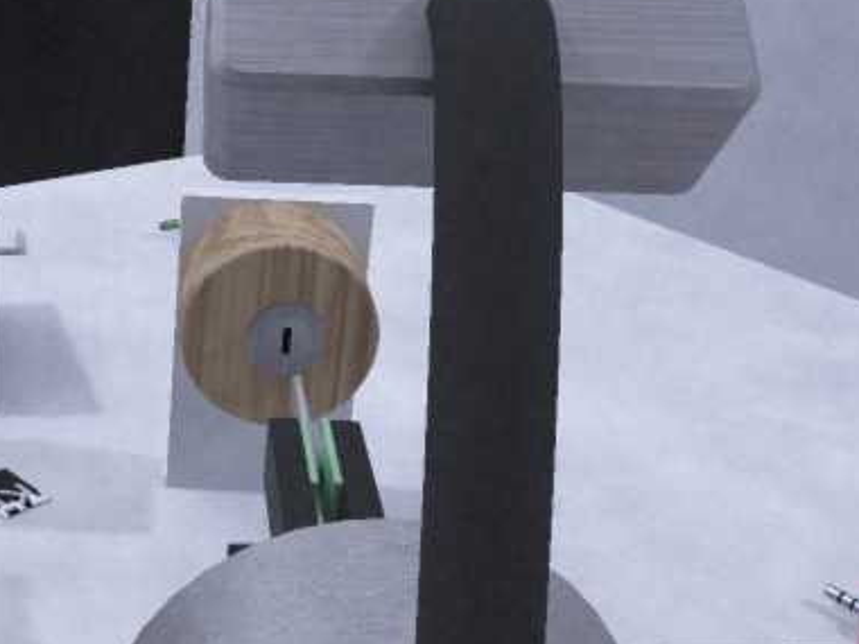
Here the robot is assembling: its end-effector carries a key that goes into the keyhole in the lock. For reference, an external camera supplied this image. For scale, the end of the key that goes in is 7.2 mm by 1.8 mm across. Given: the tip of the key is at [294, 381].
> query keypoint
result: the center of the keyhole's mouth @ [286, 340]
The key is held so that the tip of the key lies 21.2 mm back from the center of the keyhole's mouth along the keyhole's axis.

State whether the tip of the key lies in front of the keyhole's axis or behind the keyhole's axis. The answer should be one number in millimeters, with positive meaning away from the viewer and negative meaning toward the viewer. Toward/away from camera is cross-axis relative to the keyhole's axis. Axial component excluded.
0.9
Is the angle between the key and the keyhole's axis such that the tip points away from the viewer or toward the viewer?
toward
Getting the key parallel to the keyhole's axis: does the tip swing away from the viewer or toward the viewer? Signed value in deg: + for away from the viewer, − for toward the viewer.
5
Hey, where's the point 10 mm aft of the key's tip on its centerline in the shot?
[298, 404]
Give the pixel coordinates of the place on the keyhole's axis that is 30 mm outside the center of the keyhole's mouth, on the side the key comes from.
[296, 395]
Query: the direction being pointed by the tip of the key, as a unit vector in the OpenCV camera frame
[-0.03, -0.45, 0.89]
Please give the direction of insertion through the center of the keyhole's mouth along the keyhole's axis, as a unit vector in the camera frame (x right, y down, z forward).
[-0.02, -0.37, 0.93]
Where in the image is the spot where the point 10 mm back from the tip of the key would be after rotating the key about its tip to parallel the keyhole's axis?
[298, 400]
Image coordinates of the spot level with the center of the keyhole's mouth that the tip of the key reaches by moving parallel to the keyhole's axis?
[287, 343]
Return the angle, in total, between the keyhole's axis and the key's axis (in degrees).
5 degrees
